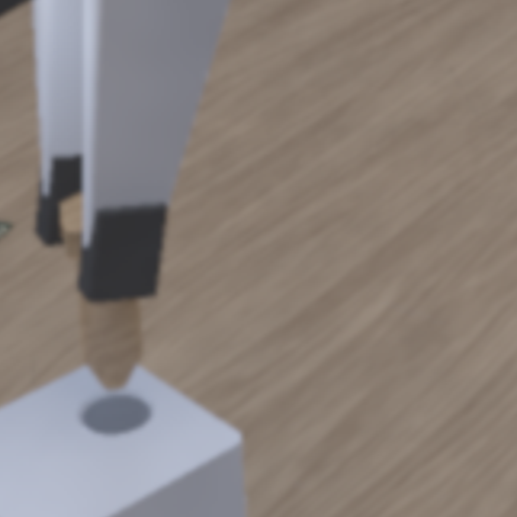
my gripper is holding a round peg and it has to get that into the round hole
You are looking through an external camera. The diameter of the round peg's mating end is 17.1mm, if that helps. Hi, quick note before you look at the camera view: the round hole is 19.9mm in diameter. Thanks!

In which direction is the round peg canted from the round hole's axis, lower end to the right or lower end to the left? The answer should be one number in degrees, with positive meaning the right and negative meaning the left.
-1.2
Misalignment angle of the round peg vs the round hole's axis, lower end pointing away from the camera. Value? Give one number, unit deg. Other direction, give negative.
5.3
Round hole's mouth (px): (116, 411)
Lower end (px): (114, 381)
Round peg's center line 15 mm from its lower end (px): (111, 339)
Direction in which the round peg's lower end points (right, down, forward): [-0.04, 0.86, 0.51]
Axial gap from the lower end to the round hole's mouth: 11 mm
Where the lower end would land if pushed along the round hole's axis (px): (117, 412)
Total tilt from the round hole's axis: 5.4 degrees
